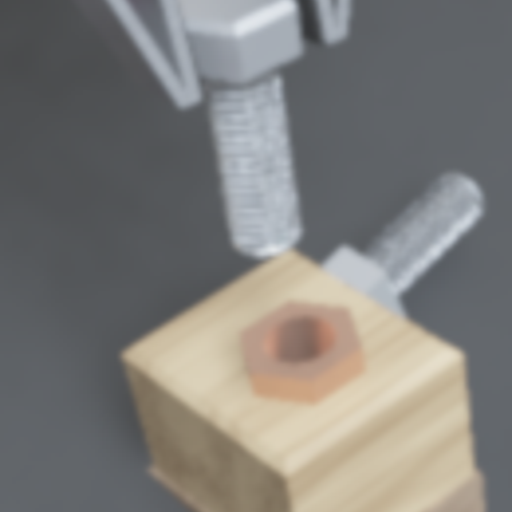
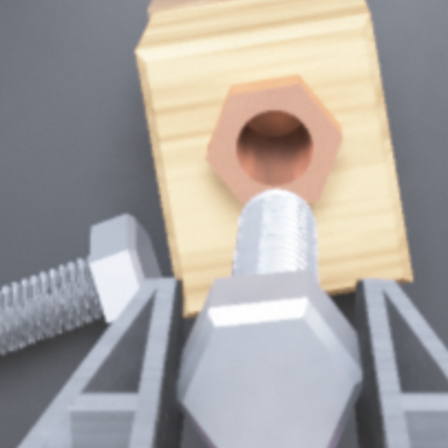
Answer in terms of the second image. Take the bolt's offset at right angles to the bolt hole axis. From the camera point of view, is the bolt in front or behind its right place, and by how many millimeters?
Behind, 5 mm
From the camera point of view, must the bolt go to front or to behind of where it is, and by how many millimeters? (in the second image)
To front, 5 mm
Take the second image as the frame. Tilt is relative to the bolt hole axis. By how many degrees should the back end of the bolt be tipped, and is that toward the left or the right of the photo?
1.8°, toward the right.
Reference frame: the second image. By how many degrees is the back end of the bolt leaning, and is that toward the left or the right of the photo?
1.8°, toward the left.
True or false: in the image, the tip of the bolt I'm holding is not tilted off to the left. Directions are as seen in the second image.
True
